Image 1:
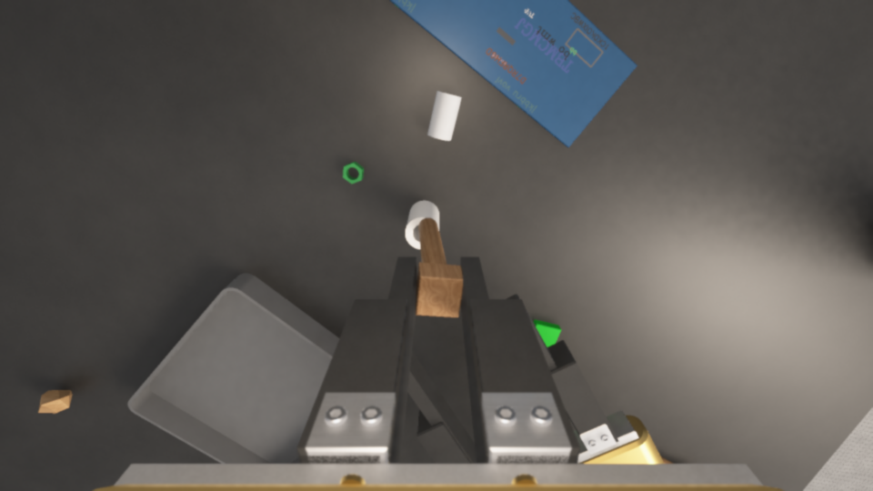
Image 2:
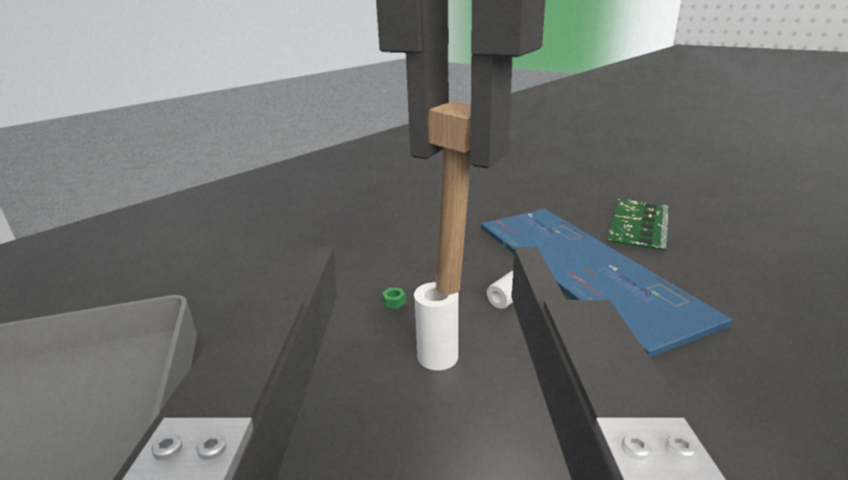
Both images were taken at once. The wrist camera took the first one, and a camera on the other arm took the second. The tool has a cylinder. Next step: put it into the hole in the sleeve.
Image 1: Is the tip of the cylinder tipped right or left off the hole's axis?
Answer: Left

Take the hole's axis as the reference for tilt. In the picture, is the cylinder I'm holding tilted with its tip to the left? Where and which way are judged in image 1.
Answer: Yes

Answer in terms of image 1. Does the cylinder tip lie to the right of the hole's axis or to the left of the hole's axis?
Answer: Right

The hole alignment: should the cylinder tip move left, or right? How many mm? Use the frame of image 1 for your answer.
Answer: Left, 3.2 mm

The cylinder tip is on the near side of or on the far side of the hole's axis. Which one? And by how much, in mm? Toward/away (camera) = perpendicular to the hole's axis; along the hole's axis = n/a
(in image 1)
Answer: Near side, 5.6 mm
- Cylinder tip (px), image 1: [427, 226]
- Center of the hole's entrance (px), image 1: [422, 233]
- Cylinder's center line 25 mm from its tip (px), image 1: [430, 241]
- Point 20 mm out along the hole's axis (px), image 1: [421, 245]
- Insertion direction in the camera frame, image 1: [0.00, -0.38, 0.92]
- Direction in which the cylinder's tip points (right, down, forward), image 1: [-0.08, -0.39, 0.92]
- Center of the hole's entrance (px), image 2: [436, 294]
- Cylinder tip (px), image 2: [447, 287]
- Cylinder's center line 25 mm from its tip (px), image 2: [450, 245]
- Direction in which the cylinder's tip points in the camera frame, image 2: [-0.03, 0.87, 0.50]
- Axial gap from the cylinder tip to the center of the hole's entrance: 1.9 mm
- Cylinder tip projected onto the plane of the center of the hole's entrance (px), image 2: [447, 290]
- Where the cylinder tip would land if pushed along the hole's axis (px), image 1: [428, 225]

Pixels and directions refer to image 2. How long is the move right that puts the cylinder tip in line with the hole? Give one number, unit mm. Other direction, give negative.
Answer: -5.8

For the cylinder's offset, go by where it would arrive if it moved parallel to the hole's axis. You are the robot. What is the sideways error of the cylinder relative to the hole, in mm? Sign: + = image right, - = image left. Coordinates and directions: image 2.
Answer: +5.8 mm
